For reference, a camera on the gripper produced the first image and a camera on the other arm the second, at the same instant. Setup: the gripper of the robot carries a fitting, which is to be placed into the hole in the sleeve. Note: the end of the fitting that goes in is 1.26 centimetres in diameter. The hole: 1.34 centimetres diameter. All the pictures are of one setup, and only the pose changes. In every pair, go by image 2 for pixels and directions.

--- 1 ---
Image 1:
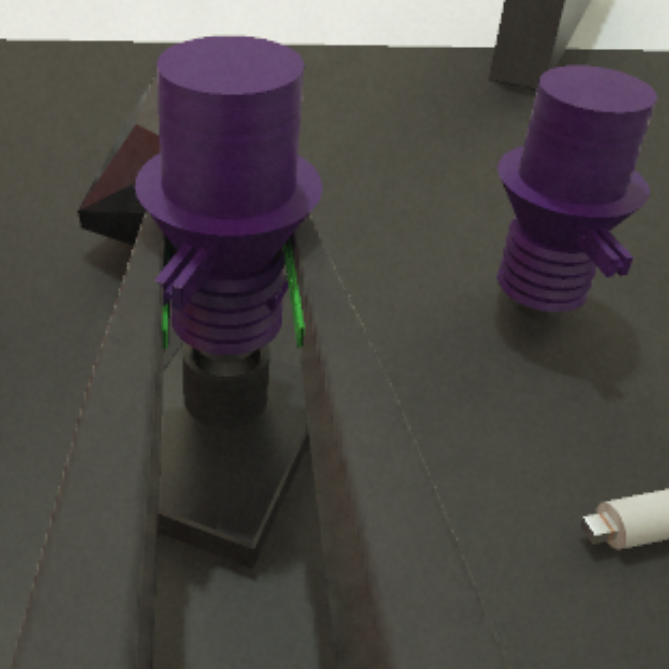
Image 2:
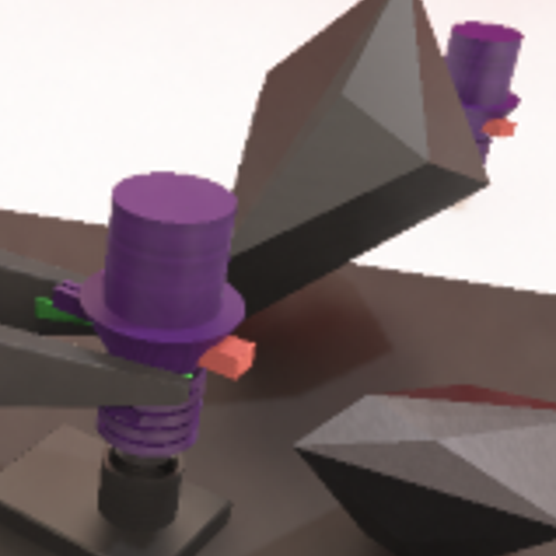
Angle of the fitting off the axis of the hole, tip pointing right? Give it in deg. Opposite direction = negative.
0
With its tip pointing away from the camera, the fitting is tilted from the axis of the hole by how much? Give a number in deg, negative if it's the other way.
0
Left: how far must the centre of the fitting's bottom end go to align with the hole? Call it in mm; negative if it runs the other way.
0
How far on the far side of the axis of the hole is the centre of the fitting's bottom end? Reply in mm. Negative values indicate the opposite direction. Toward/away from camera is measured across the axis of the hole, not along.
0
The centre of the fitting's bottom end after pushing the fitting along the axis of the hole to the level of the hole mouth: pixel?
(142, 458)

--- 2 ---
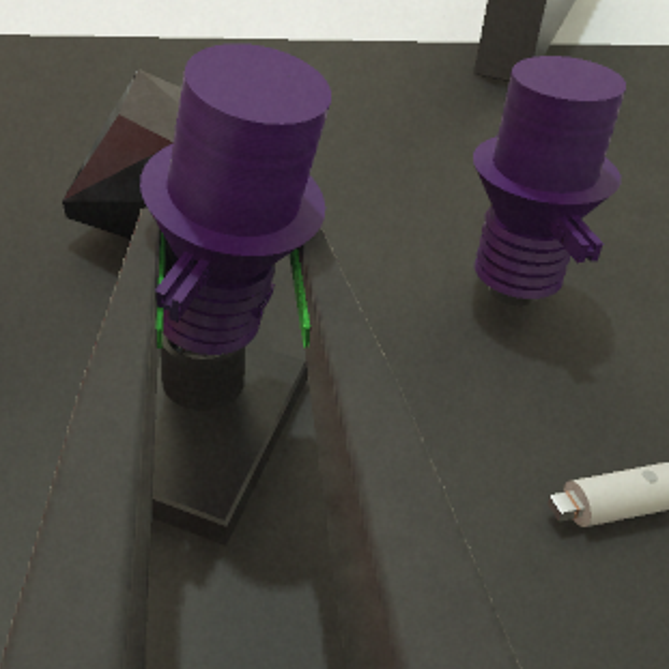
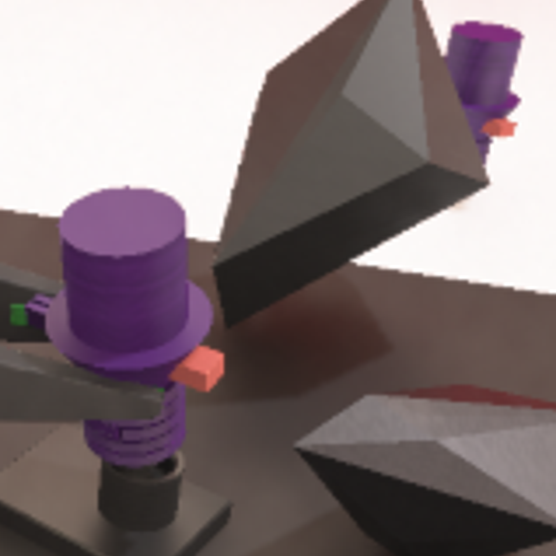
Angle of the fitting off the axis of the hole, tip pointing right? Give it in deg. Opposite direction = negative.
7
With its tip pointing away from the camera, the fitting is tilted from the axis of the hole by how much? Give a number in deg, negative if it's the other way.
9
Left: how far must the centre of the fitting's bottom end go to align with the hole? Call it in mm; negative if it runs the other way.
-2
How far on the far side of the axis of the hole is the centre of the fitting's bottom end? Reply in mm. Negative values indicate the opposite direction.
0
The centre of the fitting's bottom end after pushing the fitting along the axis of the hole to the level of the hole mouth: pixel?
(135, 456)

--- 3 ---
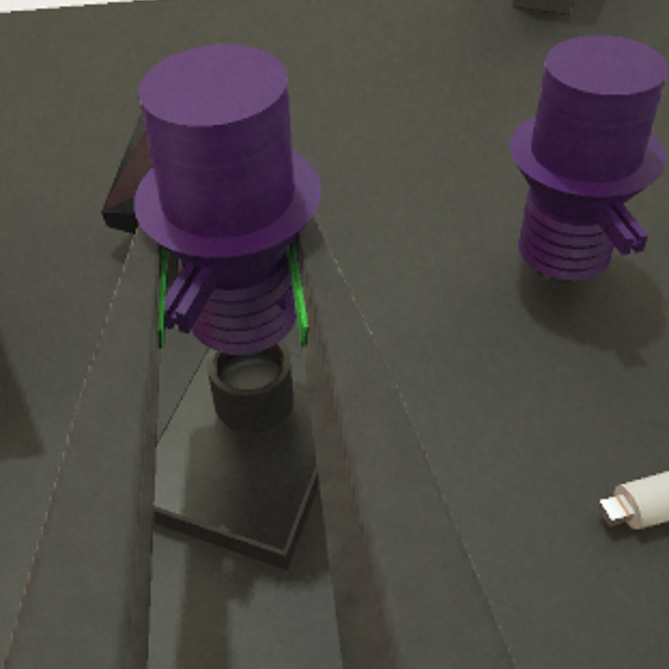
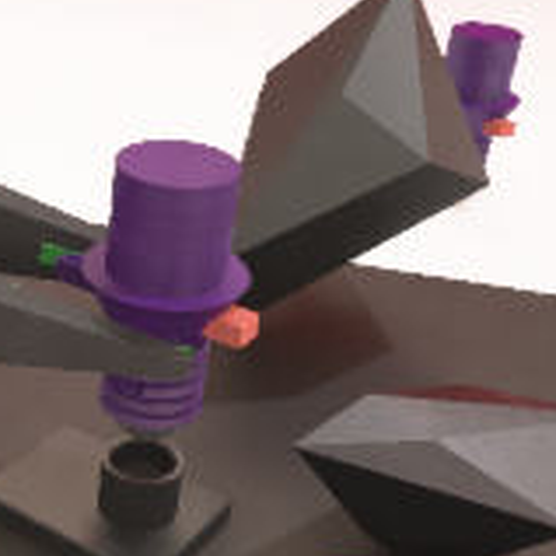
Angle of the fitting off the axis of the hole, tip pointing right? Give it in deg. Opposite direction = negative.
0
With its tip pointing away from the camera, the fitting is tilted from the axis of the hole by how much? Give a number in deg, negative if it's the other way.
0
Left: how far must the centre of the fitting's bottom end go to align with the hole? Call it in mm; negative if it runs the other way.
0
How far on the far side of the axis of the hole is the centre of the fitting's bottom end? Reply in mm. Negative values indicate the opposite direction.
0
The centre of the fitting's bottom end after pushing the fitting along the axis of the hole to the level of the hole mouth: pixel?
(142, 458)

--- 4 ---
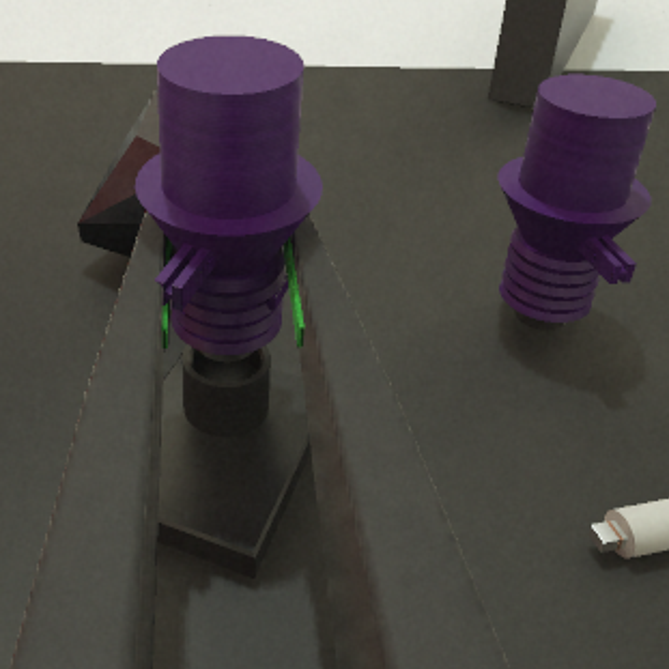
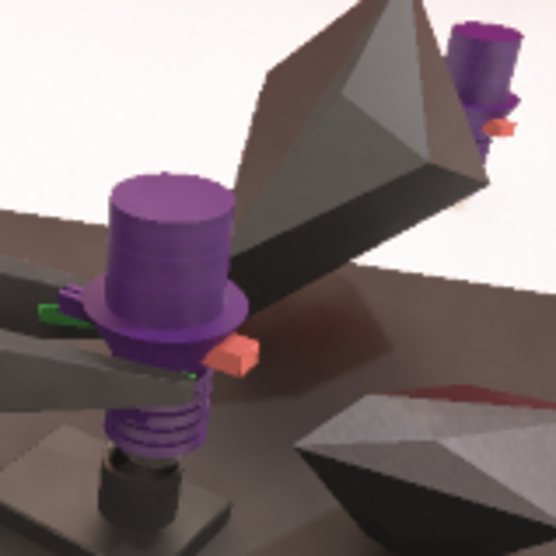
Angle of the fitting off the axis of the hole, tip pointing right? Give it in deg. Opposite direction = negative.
2
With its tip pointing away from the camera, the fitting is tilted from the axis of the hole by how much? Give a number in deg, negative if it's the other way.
0
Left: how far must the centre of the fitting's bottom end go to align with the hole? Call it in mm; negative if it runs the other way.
2
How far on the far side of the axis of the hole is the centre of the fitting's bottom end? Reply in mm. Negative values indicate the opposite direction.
0
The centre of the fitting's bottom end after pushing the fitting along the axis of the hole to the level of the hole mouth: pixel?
(152, 459)
